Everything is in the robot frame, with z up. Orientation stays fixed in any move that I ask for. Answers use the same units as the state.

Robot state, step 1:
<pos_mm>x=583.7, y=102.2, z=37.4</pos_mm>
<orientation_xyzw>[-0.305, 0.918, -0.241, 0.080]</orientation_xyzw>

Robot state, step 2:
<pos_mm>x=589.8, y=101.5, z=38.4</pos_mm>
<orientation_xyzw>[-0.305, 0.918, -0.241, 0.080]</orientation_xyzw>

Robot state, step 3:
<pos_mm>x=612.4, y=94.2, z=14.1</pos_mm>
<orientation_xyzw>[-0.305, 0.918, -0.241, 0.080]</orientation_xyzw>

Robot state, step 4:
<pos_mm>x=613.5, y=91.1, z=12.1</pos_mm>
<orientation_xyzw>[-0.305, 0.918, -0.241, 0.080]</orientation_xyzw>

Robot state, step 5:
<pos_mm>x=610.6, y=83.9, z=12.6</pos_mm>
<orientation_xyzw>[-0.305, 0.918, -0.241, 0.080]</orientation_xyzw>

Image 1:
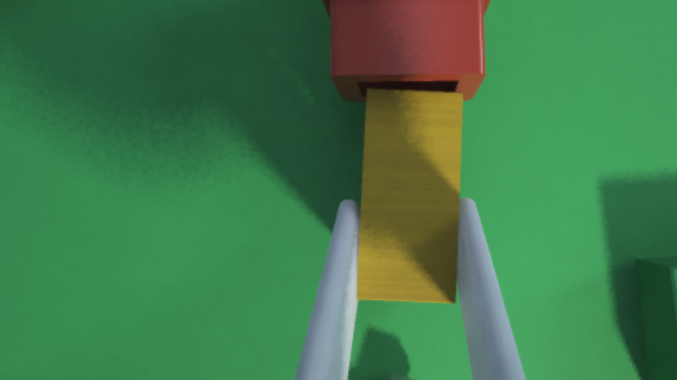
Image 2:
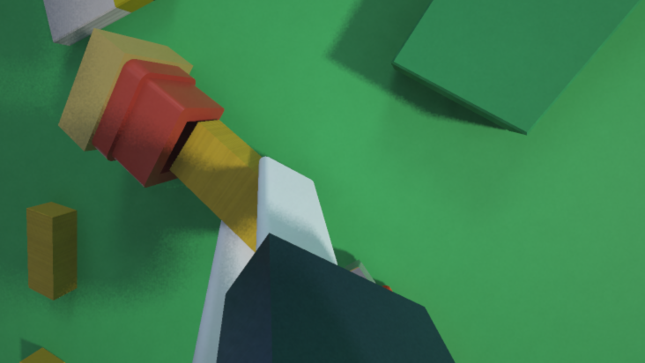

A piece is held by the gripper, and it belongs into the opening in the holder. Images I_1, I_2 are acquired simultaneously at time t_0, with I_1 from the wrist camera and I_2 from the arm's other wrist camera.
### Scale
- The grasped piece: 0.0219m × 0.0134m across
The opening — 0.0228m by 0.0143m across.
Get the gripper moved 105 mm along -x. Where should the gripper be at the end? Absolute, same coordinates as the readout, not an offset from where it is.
x=505.6, y=83.9, z=12.6
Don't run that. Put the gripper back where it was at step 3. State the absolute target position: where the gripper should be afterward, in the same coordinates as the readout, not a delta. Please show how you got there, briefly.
Now at x=610.6, y=83.9, z=12.6
Move by x=1.8, y=10.3, z=1.5
x: 610.6 + 1.8 = 612.4
y: 83.9 + 10.3 = 94.2
z: 12.6 + 1.5 = 14.1
=> x=612.4, y=94.2, z=14.1
